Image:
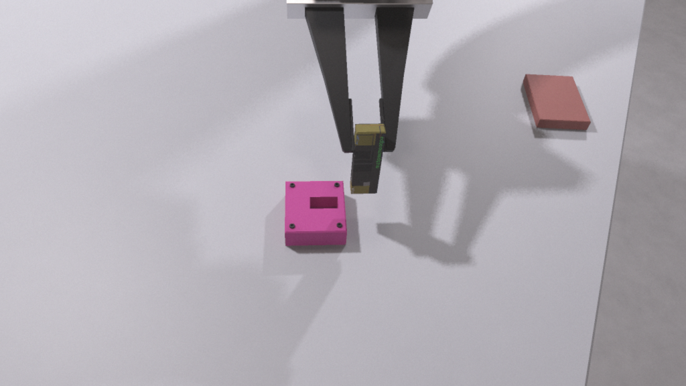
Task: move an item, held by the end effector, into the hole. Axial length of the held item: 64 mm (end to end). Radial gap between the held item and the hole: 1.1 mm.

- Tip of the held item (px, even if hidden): (363, 189)
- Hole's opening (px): (323, 202)
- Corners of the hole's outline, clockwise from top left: (309, 196), (337, 196), (338, 208), (309, 208)
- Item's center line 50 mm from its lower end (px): (368, 142)
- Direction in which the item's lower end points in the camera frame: [-0.05, 0.64, 0.77]
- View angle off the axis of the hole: 39 degrees
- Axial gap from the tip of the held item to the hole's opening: 14 mm
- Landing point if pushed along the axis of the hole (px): (361, 200)
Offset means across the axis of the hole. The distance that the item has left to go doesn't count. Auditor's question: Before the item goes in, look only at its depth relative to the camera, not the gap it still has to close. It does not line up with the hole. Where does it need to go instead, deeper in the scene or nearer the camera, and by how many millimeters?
Nearer the camera, 4 mm
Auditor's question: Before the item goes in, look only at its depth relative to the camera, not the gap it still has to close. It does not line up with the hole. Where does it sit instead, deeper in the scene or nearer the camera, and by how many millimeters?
Deeper in the scene, 4 mm
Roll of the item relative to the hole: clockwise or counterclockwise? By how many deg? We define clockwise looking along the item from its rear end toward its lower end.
Counterclockwise, 1 degree
